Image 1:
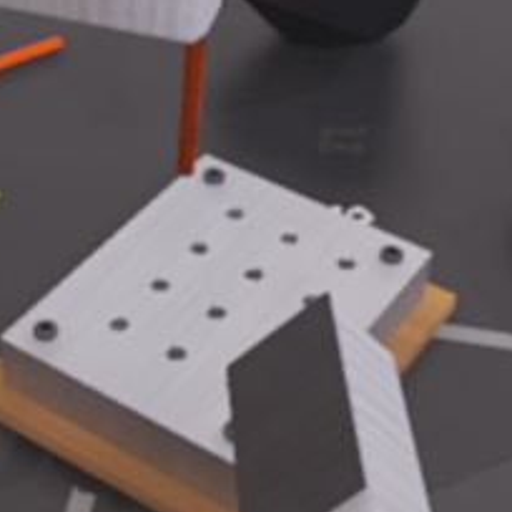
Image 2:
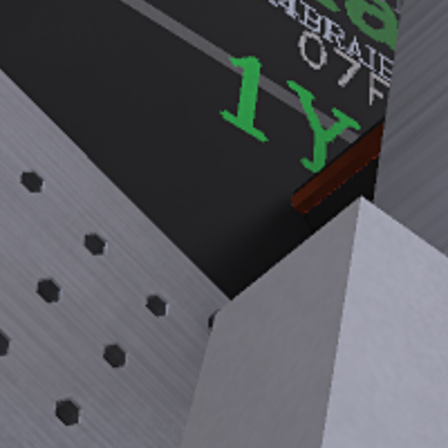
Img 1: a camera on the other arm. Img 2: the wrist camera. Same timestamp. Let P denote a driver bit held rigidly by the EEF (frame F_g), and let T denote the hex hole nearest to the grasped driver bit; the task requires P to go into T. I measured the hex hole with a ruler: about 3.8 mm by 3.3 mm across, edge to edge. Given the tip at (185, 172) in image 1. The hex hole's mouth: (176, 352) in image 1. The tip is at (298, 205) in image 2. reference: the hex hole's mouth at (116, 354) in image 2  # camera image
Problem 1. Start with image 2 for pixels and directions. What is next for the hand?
Turn the driver bit 17 degrees clockwise, as seen from its back end. Then guide it straight in.
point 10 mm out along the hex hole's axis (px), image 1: (178, 309)
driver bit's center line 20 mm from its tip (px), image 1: (193, 65)
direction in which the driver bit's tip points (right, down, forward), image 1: [-0.03, 0.78, 0.63]
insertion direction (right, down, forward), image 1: [-0.02, 0.79, 0.61]
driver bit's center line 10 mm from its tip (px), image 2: (352, 161)
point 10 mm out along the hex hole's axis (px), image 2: (160, 318)
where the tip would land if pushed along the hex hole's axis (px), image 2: (116, 355)
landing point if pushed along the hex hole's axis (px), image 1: (175, 353)
